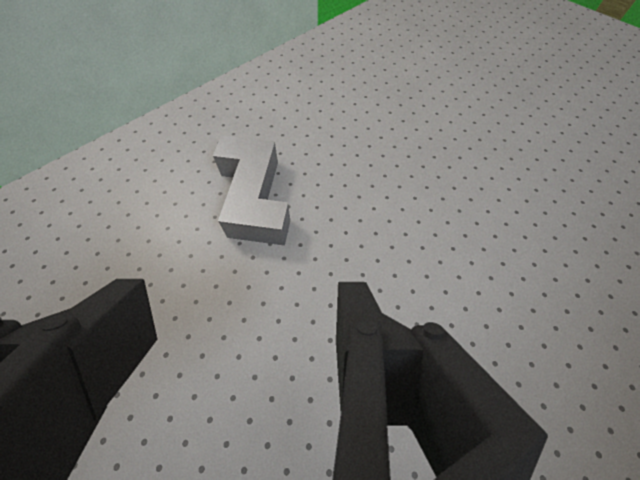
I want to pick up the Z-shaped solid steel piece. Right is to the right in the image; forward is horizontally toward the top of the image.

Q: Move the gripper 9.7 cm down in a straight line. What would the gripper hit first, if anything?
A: Nothing
